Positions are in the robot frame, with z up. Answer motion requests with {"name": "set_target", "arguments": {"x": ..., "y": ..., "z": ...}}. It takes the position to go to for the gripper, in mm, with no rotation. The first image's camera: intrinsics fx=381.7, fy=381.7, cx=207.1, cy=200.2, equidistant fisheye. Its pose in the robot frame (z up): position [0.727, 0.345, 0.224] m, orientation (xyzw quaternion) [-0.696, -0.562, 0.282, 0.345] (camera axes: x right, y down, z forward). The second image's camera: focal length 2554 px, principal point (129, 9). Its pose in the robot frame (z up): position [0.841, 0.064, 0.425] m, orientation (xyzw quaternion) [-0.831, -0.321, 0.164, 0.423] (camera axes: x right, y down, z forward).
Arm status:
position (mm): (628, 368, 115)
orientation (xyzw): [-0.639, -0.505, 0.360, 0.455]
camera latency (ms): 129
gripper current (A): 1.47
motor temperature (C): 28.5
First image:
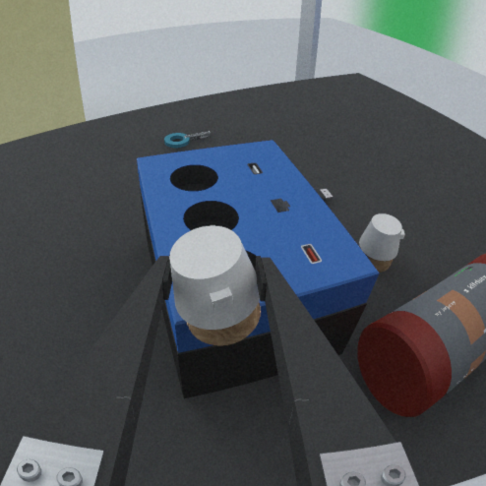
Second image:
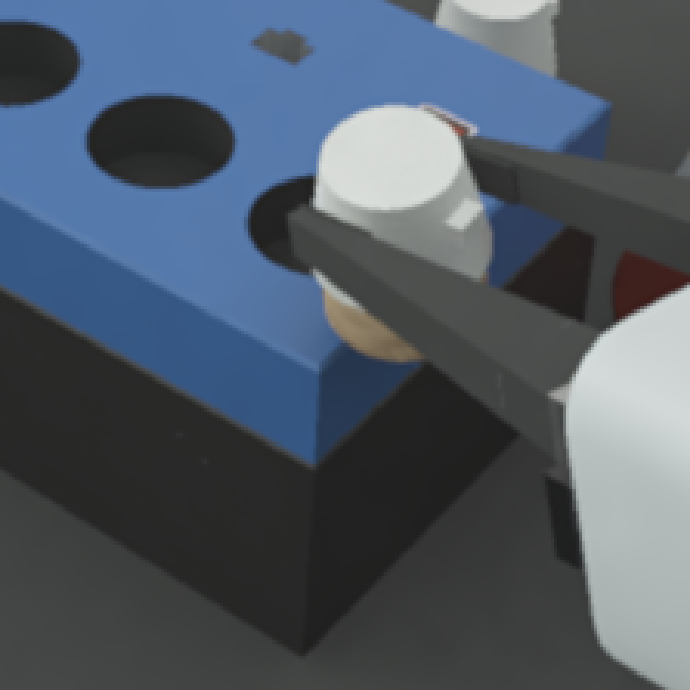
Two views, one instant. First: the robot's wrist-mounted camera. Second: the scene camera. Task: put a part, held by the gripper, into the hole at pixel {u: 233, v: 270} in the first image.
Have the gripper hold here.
{"name": "set_target", "arguments": {"x": 628, "y": 368, "z": 115}}

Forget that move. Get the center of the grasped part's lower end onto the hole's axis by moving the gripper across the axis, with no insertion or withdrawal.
{"name": "set_target", "arguments": {"x": 598, "y": 381, "z": 115}}
